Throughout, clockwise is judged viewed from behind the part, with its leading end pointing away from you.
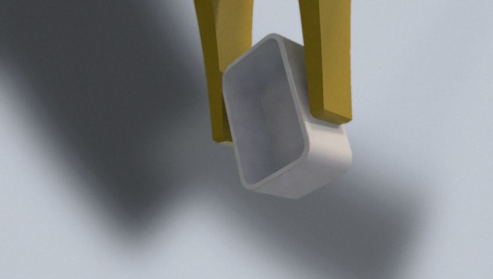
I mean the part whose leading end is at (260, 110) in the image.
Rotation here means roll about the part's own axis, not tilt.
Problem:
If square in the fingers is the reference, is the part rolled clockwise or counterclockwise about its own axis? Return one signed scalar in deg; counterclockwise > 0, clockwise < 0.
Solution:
-14
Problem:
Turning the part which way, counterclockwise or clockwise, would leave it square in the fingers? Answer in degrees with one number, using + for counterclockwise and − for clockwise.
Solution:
14
